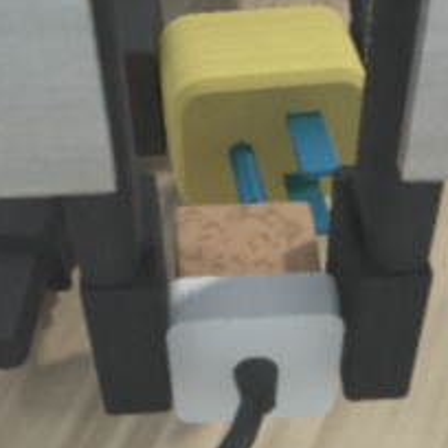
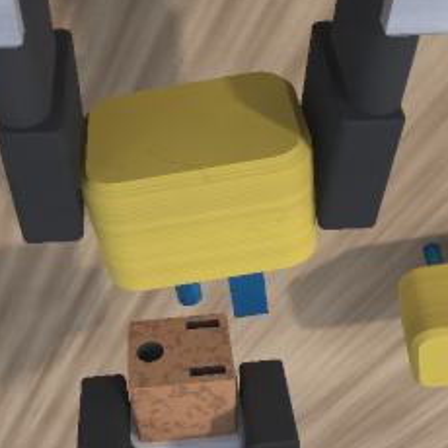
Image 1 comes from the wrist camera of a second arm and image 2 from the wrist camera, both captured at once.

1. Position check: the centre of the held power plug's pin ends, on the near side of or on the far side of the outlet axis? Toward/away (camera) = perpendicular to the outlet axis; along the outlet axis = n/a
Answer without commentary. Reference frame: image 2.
far side

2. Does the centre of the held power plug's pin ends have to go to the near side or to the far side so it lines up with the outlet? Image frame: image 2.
near side

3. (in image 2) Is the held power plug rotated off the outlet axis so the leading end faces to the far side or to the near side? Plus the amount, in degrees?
far side, 3.3°

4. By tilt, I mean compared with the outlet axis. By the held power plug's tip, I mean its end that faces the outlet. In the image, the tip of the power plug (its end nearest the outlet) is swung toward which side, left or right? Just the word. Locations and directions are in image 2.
right

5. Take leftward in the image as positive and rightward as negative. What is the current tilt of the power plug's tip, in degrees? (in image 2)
-5.2°

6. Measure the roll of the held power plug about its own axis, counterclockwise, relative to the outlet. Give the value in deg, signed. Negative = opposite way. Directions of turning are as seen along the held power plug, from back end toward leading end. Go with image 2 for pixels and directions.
0.0
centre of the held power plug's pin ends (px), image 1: x=290, y=208
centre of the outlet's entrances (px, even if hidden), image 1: x=242, y=252
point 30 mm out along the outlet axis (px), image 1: x=231, y=141
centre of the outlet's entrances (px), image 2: x=179, y=349
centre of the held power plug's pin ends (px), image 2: x=220, y=293
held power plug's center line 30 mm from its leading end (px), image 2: x=197, y=169
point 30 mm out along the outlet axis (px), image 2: x=166, y=231
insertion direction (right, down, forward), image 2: [0.06, 0.75, 0.65]
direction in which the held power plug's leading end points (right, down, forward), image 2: [0.14, 0.70, 0.70]
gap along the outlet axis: 12.5 mm
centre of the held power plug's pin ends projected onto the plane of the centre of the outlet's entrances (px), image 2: x=223, y=338
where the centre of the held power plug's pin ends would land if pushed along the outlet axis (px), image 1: x=298, y=257

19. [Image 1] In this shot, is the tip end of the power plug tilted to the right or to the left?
It's tilted to the right.

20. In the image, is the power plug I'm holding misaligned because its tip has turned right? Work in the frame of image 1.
Yes

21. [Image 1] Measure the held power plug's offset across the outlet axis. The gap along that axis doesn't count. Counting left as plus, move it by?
8.7 mm
